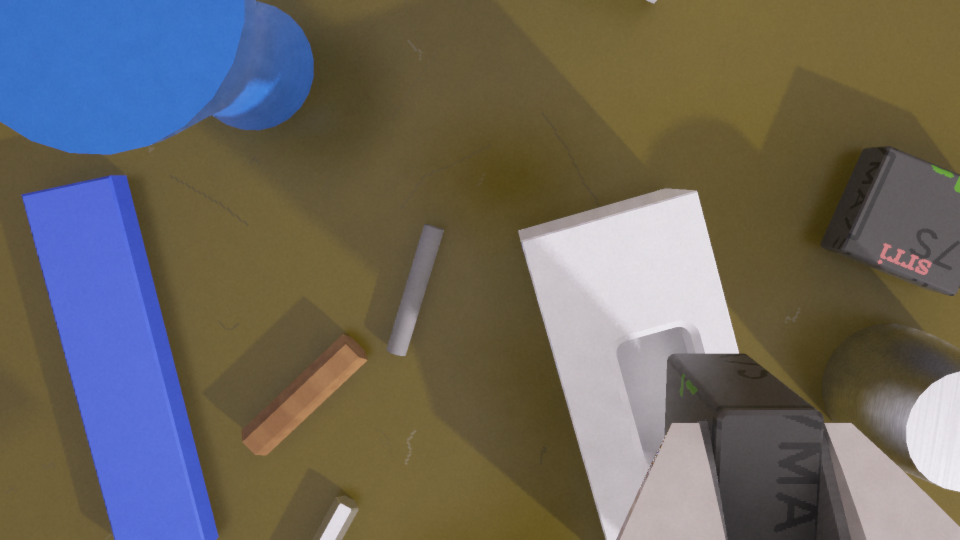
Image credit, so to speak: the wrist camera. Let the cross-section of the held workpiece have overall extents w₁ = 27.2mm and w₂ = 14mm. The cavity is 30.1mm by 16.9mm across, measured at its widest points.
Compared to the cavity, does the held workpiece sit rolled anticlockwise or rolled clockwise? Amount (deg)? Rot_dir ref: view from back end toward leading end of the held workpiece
16° clockwise

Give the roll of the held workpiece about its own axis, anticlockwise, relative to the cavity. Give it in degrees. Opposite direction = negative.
-16

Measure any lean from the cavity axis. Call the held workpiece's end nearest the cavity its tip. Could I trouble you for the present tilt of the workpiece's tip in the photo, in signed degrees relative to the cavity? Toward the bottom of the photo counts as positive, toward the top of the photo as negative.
-2°

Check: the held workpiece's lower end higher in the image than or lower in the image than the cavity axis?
Higher

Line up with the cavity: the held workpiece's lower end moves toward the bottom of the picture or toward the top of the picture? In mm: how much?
6 mm down

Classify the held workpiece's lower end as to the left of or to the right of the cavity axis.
Left

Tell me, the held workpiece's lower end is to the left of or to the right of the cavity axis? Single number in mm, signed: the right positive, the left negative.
-2

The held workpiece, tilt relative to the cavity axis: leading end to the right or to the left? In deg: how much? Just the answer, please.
1° left

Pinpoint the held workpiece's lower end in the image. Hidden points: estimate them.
(705, 430)

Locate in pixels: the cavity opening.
(669, 400)

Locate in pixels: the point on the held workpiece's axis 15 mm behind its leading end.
(732, 465)

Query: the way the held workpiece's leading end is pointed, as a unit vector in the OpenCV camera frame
[0.00, -0.15, 0.99]

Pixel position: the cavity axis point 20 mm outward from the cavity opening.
(690, 429)

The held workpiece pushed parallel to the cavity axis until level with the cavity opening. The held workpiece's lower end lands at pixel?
(660, 373)
